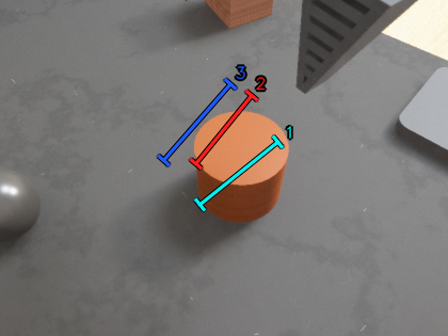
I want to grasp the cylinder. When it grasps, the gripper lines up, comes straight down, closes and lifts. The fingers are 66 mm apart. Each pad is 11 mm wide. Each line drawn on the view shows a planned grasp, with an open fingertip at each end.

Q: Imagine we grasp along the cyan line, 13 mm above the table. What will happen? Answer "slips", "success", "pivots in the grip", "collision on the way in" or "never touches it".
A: success
